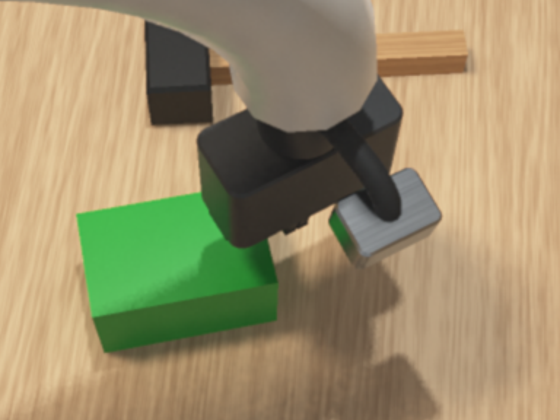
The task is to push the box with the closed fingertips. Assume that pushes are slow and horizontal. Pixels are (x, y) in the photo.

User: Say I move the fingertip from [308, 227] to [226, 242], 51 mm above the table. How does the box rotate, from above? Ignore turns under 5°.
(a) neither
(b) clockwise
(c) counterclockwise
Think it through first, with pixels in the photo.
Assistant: In the photo, it goes mostly left.
The center of mass is at [178, 268]. Projected to the push's height, it's at [176, 253].
The push's line passes through the center of mass.
Pushing left, through the center of mass, slides it with almost no turn.
Answer: a
